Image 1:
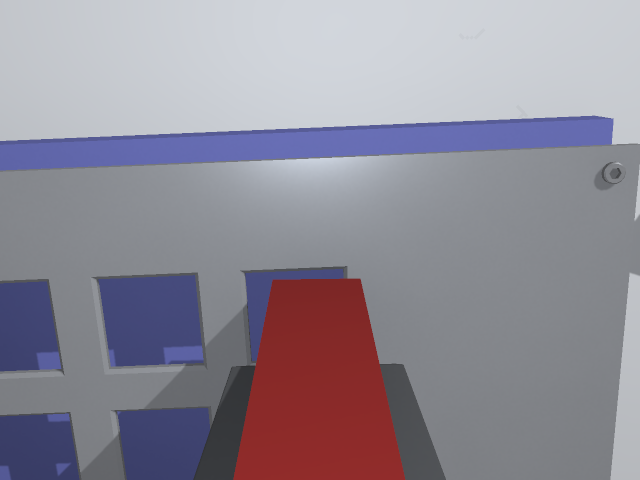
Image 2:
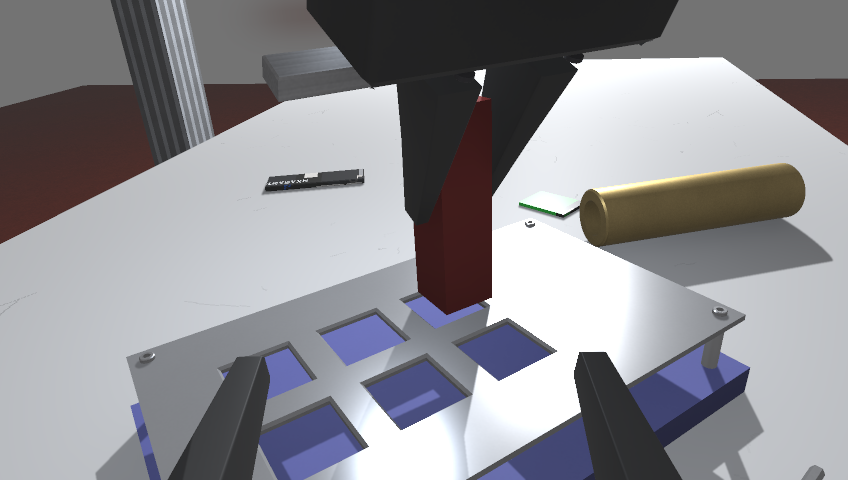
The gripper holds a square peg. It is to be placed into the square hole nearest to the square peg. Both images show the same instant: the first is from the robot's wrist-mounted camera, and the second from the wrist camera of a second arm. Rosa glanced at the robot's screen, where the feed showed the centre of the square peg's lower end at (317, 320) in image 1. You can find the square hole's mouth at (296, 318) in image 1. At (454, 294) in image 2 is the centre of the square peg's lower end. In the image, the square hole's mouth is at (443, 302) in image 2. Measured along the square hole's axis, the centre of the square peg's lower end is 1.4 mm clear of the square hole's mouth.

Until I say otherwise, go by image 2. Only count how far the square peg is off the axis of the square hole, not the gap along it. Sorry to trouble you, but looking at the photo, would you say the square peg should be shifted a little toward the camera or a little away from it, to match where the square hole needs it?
toward
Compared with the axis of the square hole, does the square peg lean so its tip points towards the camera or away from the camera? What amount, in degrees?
0°
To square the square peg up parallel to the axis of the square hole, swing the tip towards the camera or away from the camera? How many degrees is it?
0°
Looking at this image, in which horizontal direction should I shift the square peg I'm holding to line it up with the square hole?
To the left.
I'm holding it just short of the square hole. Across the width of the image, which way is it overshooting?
To the right.
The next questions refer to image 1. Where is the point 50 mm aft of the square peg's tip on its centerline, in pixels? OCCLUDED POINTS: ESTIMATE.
(318, 458)
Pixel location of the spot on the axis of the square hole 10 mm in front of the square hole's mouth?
(295, 337)
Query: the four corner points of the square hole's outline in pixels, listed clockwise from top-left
(244, 274), (343, 270), (346, 361), (251, 365)
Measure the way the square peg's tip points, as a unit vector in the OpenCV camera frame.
[-0.01, -0.26, 0.96]
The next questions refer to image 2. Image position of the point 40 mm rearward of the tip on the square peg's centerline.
(450, 187)
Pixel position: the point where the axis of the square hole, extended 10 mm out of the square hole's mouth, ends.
(442, 277)
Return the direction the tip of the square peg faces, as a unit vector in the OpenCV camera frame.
[0.05, 0.90, 0.43]
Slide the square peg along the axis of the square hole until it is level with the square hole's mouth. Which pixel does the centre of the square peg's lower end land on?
(454, 298)
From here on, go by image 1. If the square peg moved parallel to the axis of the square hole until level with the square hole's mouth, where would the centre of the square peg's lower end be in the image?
(317, 317)
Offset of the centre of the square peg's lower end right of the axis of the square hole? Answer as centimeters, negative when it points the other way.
0.5
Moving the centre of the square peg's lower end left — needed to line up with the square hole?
yes
